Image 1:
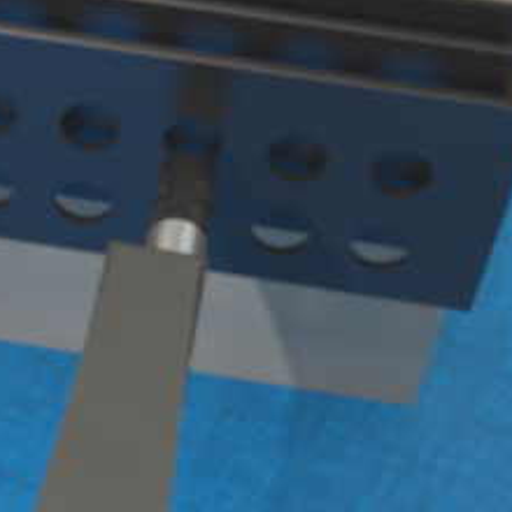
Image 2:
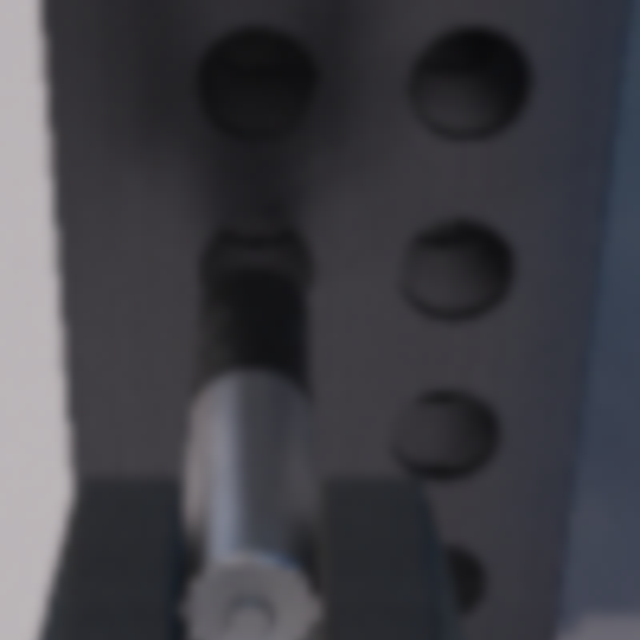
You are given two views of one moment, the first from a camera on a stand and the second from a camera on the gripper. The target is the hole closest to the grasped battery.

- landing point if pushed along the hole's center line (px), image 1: (194, 142)
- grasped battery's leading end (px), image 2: (253, 311)
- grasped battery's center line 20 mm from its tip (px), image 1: (175, 247)
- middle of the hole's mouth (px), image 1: (192, 143)
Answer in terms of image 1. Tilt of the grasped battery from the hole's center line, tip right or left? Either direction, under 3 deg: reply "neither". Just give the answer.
neither
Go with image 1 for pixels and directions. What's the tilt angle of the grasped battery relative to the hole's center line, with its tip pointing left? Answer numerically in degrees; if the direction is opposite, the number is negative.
0
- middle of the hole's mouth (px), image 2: (256, 271)
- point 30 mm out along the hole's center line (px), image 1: (172, 256)
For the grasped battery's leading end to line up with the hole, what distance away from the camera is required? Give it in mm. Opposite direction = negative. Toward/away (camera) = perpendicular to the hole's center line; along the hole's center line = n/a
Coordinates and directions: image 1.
+0.3
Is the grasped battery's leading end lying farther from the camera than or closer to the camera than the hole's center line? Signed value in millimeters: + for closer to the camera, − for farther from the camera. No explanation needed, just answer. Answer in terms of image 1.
+0.3
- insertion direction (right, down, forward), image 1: [0.18, -0.79, 0.58]
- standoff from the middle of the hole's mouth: 8.0 mm
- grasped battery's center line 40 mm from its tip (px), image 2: (250, 578)
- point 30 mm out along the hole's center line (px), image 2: (257, 448)
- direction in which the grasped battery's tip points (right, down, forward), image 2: [0.01, -0.59, 0.81]
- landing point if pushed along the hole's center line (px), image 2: (253, 269)
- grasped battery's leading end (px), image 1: (189, 171)
